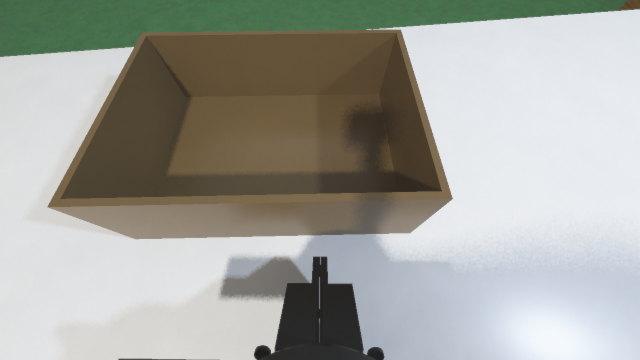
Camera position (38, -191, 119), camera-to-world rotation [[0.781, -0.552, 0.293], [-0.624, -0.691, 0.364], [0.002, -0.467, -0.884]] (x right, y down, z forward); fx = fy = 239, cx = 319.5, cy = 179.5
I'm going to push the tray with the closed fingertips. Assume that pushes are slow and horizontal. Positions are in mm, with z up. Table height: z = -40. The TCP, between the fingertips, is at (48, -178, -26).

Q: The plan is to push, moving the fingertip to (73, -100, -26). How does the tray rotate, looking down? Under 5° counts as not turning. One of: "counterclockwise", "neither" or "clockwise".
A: neither

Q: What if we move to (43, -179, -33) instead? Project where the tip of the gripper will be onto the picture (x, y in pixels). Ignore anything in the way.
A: (313, 282)
